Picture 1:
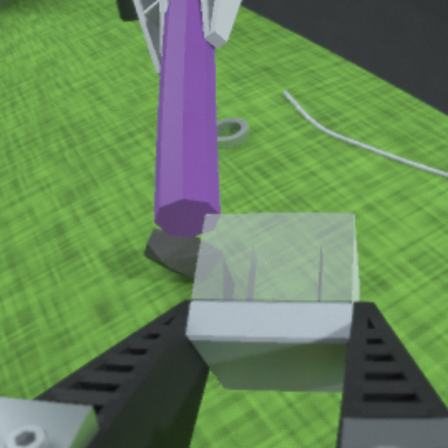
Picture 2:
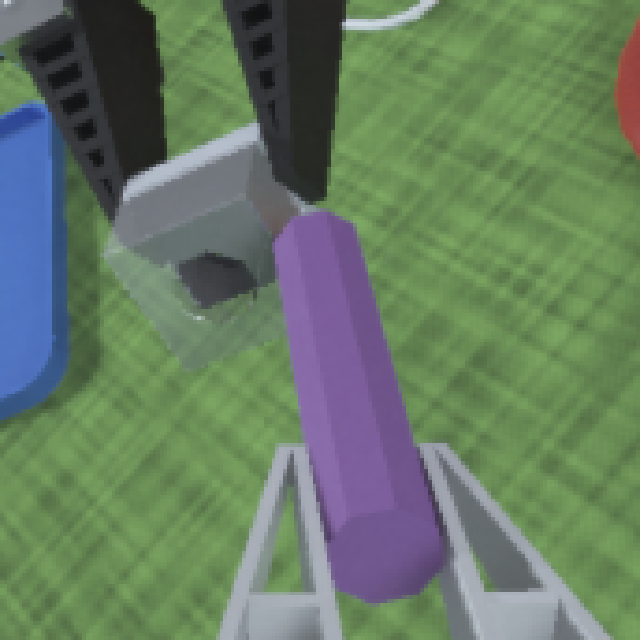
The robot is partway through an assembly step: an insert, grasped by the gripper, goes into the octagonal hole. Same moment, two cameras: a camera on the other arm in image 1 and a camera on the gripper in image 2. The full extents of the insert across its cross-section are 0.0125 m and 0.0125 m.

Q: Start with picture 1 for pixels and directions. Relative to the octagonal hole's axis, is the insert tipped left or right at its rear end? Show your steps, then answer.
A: Tip at [187, 219]
50 mm back along its center line: [188, 53]
If it were straight, that would be at [225, 48]
The difference has a component of 36.8 px left
At about 4.0 px/mm, that's 36.8 / 4.0 = 9.2 mm
Its rear end leans asin(9.2 / 50) = 11° that way, so its tip points right
So: Left
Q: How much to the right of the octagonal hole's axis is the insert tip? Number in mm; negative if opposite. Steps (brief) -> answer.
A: Tip at [187, 219], octagonal hole at [288, 250]
Gap along the axis ≈ 5.5 mm
Pushed straight in, it lands at [182, 242]
Its miss has a component of 105.8 px left
Scale that way ≈ 5.17 px/mm
Offset = 105.8 / 5.17 = 20.5 mm
So: -20.5
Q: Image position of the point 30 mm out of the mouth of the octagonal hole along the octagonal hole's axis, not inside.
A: [300, 132]
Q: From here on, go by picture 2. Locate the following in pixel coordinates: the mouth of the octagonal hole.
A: [215, 289]
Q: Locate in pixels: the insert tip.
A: [317, 249]
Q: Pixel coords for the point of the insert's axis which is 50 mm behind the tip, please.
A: [362, 457]
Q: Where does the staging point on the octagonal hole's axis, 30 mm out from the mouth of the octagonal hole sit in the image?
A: [188, 414]
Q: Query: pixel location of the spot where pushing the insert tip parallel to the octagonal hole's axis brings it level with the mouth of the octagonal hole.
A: [319, 228]
